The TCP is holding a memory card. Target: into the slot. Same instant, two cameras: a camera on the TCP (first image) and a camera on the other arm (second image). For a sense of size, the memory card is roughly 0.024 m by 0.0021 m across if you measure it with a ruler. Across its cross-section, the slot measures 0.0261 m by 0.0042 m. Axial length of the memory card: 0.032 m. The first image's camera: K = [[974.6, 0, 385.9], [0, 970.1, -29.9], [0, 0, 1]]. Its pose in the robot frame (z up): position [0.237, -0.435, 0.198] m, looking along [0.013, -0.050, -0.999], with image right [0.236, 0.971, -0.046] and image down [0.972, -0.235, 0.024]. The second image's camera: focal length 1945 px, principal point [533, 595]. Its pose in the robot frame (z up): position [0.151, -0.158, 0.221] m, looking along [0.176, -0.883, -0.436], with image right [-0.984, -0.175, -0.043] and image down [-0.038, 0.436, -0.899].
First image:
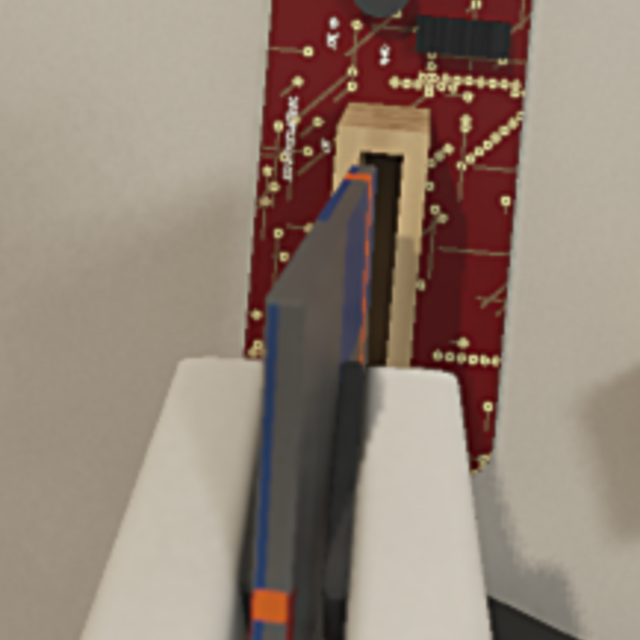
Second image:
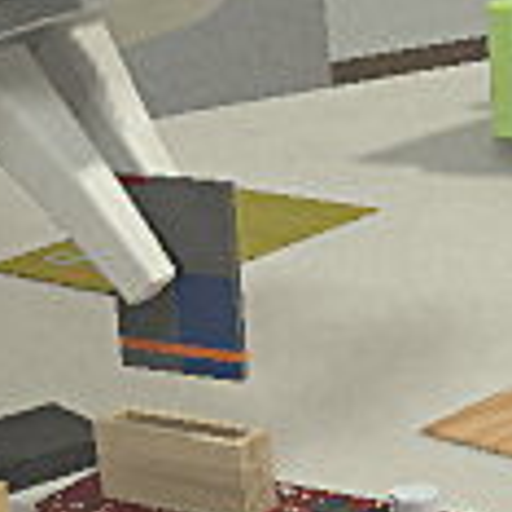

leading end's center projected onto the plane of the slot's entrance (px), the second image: [191, 425]
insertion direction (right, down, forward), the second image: [0.04, 0.90, 0.44]
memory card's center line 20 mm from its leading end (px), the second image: [173, 252]
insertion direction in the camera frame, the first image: [0.05, -0.02, 1.00]
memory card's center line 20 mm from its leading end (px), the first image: [315, 417]
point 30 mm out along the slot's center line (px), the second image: [157, 249]
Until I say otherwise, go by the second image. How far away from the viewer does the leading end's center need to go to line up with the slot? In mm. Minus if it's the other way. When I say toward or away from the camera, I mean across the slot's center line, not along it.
0.7
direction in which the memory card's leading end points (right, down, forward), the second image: [0.02, 0.92, 0.39]
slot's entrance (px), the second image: [179, 425]
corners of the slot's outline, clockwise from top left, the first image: [359, 150], [404, 154], [381, 426], [337, 422]
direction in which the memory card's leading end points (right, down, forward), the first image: [0.11, -0.02, 0.99]
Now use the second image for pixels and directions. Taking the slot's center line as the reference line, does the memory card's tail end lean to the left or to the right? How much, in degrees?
2.1° right
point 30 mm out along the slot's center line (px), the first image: [341, 454]
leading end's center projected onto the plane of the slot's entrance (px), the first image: [364, 269]
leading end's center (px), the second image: [184, 372]
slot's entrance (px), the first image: [370, 289]
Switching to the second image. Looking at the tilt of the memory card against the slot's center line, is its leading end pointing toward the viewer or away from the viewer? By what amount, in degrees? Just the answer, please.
2.8° toward
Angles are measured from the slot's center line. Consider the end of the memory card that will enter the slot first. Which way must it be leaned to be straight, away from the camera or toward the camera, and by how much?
Away from the camera, 2.8°
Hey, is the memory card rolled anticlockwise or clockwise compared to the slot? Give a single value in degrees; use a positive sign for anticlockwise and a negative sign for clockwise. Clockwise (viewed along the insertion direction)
1.8
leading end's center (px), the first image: [357, 305]
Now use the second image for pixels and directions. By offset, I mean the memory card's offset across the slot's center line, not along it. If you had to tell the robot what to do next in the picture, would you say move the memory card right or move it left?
I'd say move it left.
